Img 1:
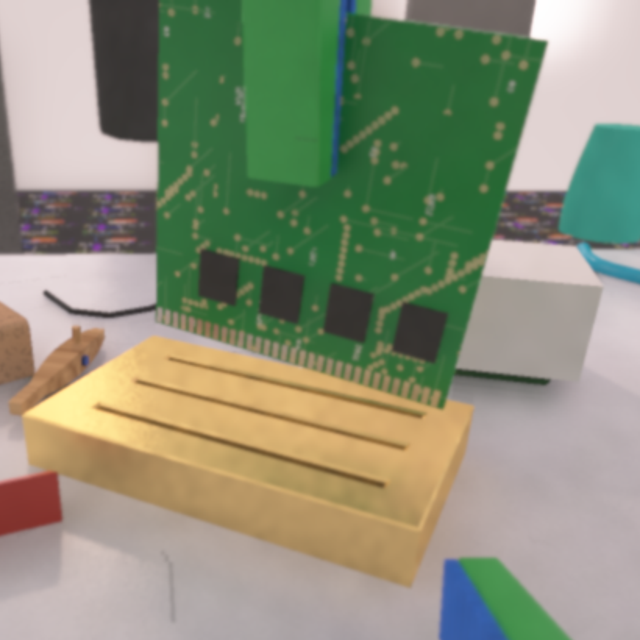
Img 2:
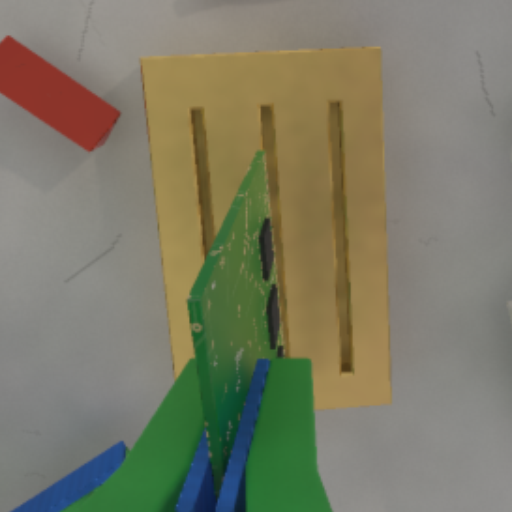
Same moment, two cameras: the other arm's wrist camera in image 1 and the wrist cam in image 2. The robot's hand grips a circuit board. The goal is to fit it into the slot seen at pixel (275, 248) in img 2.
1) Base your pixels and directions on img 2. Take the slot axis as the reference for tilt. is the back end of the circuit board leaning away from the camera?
yes
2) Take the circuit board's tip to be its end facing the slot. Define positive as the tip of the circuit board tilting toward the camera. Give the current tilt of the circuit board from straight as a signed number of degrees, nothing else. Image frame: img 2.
6
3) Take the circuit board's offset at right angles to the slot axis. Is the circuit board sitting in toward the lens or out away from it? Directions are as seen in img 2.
out
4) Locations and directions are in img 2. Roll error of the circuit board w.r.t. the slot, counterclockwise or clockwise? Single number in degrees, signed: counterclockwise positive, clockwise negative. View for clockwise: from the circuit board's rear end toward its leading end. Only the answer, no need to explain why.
1
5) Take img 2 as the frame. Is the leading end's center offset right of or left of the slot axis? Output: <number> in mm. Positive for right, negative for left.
1
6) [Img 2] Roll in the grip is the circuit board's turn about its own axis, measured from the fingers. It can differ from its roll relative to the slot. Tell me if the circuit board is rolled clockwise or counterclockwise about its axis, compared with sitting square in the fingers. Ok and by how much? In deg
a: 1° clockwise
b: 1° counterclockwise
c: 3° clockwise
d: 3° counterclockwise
d
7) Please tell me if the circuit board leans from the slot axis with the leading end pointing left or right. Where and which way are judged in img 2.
Right
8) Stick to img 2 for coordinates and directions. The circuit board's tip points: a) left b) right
b
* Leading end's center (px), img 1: (291, 362)
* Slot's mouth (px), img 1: (259, 410)
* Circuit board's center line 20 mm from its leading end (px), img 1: (302, 274)
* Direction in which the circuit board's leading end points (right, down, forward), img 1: [-0.08, 0.83, 0.55]
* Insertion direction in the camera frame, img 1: [-0.03, 0.89, 0.45]
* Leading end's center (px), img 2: (275, 296)
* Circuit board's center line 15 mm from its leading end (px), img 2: (268, 331)
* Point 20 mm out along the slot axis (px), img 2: (273, 276)
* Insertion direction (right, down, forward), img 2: [-0.08, -0.22, 0.97]
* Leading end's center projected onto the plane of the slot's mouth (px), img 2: (276, 276)
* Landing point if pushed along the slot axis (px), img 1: (287, 417)
